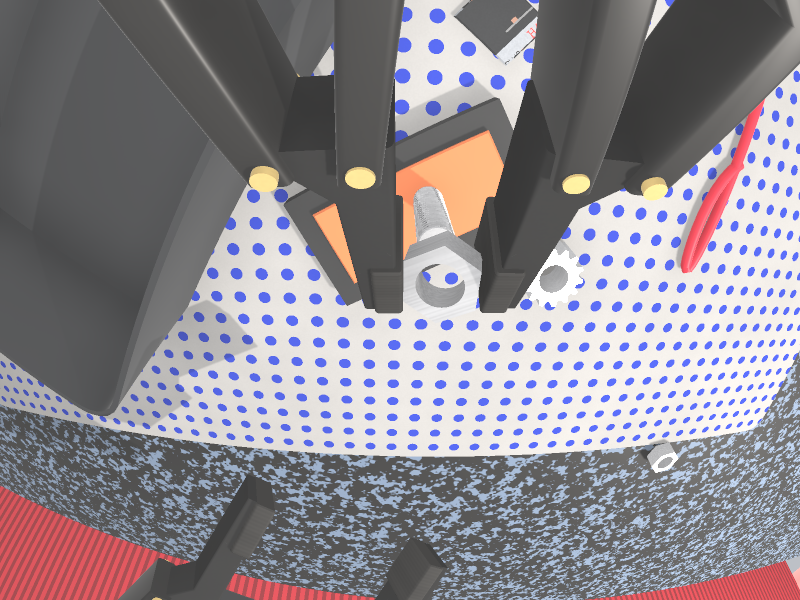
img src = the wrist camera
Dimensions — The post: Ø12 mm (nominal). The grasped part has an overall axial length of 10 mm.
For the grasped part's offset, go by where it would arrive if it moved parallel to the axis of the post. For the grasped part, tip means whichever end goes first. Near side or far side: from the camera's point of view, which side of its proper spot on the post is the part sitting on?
Far side
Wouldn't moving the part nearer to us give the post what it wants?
Yes
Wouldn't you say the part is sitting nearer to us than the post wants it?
No
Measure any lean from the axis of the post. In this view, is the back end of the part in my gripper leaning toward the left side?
Yes
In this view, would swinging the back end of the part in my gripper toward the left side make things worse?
Yes
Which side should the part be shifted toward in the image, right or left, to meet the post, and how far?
Left, 0.6 mm
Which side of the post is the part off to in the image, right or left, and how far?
Right, 0.6 mm
